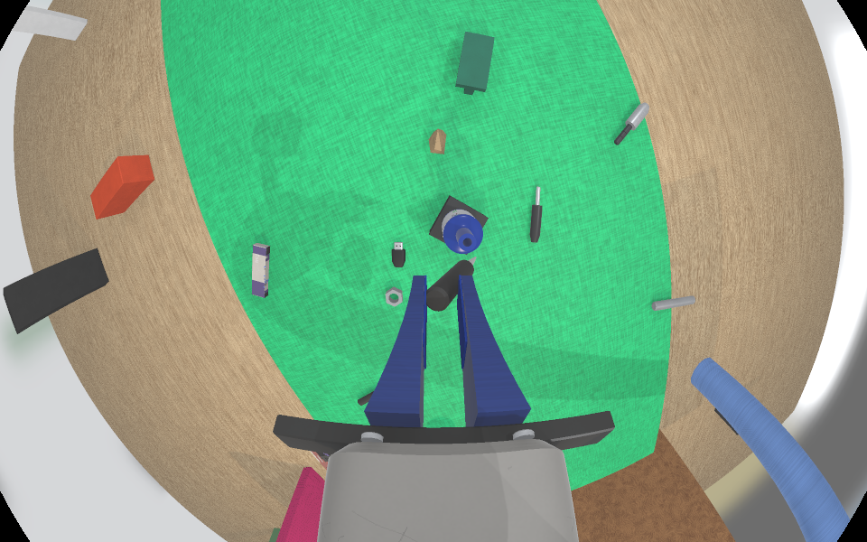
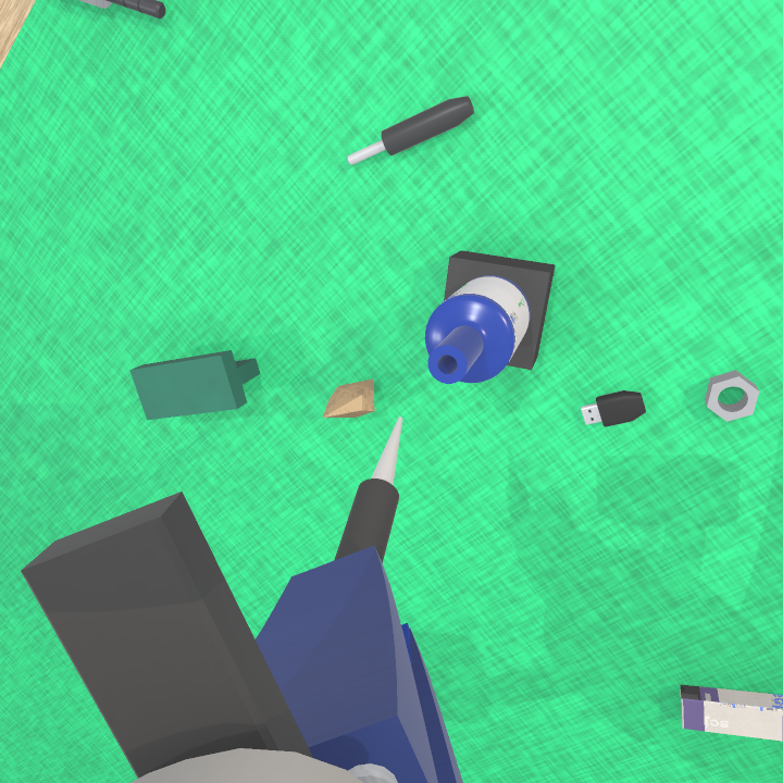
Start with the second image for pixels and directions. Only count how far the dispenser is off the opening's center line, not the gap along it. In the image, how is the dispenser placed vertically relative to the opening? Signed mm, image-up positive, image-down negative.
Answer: -0.7 mm

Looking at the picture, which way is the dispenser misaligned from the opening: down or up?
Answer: Down

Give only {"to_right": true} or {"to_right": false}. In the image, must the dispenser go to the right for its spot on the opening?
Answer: {"to_right": true}

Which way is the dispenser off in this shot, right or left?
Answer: It's off to the left.

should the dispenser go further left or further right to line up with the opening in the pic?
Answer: further right

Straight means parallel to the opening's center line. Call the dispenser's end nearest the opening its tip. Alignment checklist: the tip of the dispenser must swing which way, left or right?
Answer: right

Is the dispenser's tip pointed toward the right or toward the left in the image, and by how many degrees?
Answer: Toward the left, 6°

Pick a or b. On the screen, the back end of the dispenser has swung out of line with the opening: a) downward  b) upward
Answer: a

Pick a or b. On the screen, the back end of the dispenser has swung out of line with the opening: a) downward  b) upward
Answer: a

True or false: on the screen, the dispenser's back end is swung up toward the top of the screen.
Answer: False
